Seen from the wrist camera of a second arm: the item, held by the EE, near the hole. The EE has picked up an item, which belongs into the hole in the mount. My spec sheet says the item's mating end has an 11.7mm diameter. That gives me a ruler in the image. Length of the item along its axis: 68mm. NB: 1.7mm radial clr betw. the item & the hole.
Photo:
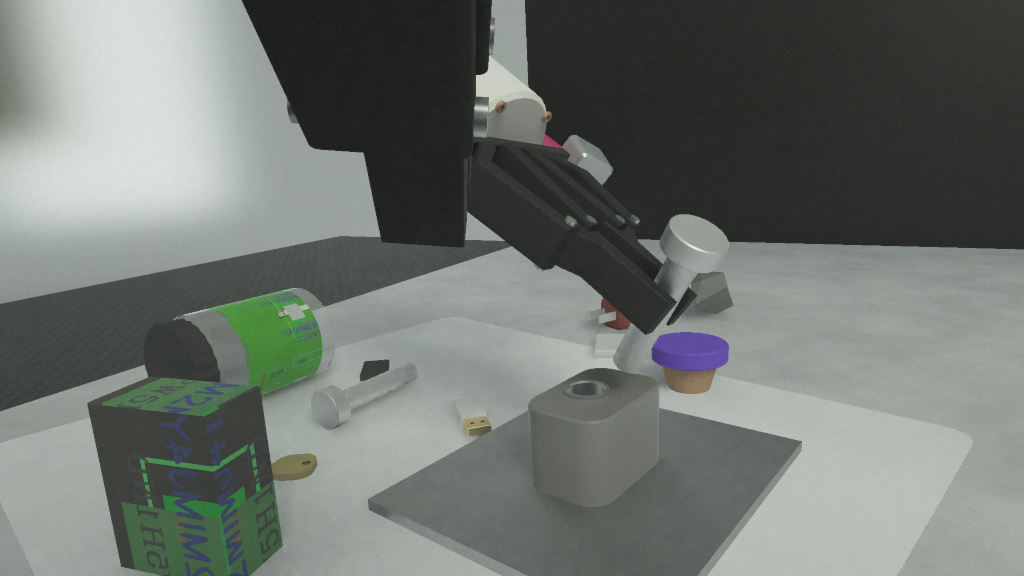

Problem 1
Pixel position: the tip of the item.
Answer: (625, 364)
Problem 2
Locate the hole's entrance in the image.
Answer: (586, 388)
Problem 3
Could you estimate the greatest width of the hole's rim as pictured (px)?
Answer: 36
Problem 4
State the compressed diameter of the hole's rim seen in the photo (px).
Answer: 13
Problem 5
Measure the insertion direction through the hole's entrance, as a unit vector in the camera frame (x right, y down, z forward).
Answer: [0.05, 0.97, 0.22]
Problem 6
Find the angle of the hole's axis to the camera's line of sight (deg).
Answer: 69
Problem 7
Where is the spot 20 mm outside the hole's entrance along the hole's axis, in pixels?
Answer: (585, 342)
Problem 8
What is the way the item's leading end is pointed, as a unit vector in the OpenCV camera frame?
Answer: [-0.27, 0.73, 0.63]
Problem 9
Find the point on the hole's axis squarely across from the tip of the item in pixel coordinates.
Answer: (585, 361)
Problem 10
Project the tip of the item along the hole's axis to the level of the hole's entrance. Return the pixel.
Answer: (625, 391)
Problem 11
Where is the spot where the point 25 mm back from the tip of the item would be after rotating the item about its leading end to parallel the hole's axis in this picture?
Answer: (624, 305)
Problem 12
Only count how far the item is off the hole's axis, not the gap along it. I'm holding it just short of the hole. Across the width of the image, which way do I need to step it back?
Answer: To the left.
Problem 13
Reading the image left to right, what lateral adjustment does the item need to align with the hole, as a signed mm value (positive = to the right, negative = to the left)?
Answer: -16.1 mm
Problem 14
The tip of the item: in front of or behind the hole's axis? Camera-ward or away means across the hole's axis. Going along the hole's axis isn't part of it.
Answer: In front
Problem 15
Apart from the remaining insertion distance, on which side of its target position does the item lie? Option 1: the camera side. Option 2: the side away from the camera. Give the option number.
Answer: 1
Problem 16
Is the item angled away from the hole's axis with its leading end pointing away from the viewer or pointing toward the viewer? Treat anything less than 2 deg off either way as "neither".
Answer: Away
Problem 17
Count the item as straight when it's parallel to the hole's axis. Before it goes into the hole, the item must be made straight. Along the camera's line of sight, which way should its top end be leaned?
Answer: Away from the camera
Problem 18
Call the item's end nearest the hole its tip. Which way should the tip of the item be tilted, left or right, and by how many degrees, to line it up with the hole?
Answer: Right, 21 degrees
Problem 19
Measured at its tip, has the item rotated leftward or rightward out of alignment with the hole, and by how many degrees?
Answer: Leftward, 21°
